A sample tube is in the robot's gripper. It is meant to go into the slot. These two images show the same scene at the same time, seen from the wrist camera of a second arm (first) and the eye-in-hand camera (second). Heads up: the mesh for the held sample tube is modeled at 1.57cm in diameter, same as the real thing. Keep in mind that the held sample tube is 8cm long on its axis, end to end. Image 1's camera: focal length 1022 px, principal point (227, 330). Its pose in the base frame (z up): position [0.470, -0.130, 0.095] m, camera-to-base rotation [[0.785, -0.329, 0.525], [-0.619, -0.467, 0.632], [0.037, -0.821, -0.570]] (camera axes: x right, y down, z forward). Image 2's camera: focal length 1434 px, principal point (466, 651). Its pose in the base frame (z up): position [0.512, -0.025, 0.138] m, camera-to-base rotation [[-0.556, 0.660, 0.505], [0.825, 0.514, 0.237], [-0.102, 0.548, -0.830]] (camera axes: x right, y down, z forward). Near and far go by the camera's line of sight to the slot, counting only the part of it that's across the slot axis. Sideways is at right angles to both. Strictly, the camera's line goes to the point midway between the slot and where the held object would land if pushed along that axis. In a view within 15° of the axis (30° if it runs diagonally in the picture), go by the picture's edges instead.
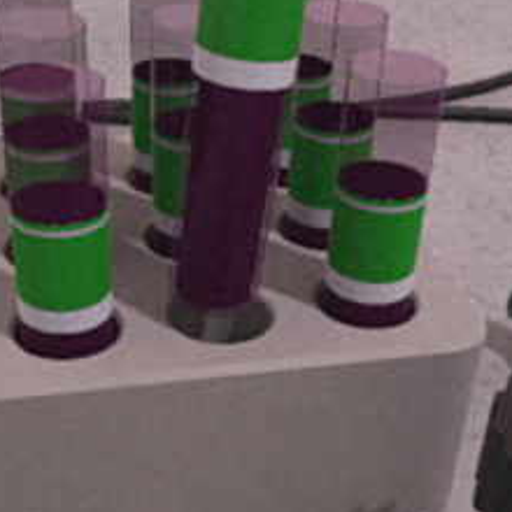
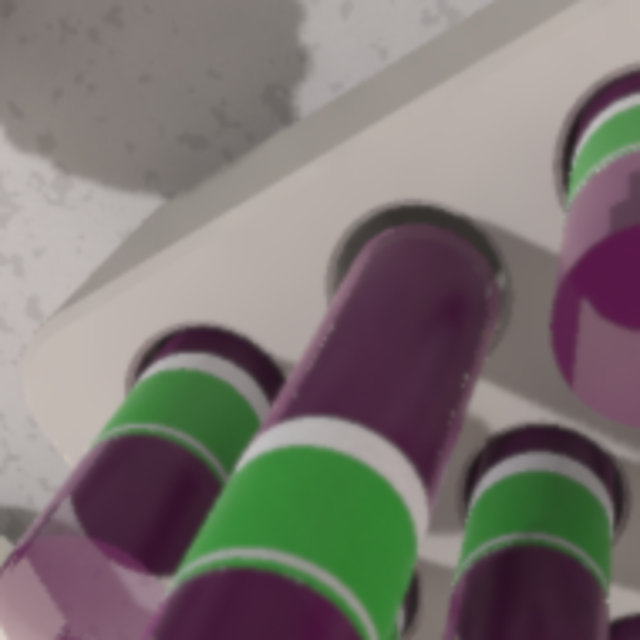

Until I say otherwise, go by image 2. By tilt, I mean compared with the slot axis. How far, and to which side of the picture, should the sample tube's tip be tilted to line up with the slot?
2° to the left

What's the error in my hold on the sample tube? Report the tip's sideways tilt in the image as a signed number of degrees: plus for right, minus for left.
2°

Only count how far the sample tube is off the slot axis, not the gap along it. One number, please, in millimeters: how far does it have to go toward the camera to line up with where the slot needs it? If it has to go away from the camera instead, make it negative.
-2 mm

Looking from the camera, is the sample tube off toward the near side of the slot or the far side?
Near side

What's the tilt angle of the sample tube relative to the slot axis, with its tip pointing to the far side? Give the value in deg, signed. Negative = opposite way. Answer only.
-6

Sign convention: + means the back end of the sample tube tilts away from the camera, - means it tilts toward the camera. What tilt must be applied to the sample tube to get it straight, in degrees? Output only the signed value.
-6
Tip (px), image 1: (212, 296)
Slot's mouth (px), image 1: (220, 312)
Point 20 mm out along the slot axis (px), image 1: (224, 212)
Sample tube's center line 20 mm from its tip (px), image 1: (226, 191)
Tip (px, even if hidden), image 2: (426, 294)
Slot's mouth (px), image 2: (418, 294)
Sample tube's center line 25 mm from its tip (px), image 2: (372, 414)
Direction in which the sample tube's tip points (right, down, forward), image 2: [0.17, -0.61, 0.77]
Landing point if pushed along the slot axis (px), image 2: (430, 281)
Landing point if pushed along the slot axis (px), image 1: (211, 314)

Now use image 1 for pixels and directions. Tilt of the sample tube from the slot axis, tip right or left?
Left

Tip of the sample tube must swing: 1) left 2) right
2
